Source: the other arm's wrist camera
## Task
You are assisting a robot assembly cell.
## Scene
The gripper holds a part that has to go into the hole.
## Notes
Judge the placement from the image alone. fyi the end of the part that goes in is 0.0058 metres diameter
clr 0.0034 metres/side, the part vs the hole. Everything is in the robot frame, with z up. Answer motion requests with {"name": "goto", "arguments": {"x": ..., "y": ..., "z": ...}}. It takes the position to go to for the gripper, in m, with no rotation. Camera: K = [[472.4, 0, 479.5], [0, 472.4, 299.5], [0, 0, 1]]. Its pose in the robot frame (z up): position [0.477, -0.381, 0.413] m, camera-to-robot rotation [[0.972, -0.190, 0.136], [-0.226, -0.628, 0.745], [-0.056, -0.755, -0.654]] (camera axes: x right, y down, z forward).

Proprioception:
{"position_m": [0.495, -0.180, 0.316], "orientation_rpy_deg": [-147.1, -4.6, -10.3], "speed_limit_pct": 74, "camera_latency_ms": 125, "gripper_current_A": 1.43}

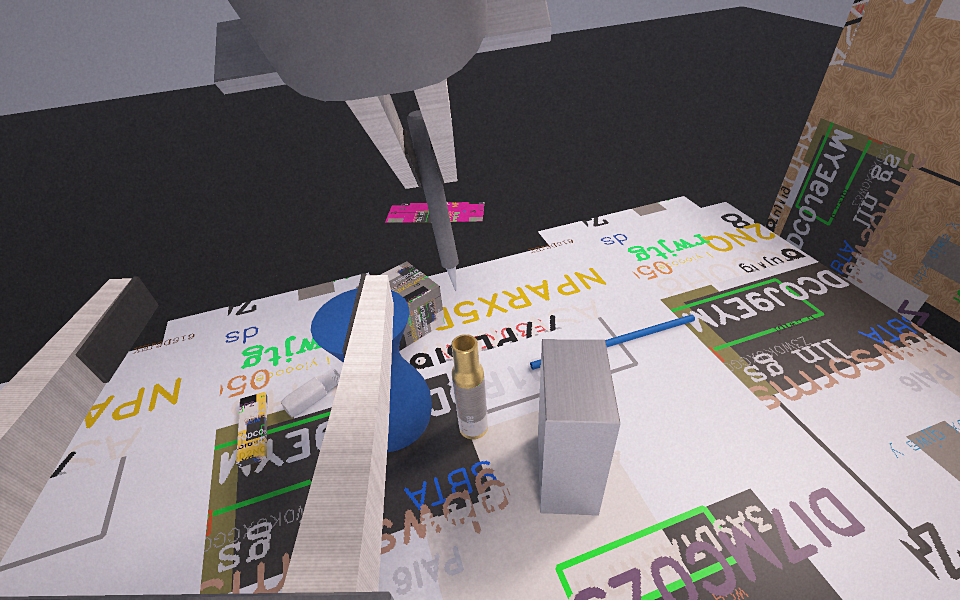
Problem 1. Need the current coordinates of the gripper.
[0.495, -0.180, 0.316]

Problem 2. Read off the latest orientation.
[-147.1, -4.6, -10.3]

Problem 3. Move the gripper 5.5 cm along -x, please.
{"name": "goto", "arguments": {"x": 0.440, "y": -0.180, "z": 0.316}}

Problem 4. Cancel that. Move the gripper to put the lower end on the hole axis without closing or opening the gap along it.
{"name": "goto", "arguments": {"x": 0.496, "y": -0.182, "z": 0.316}}
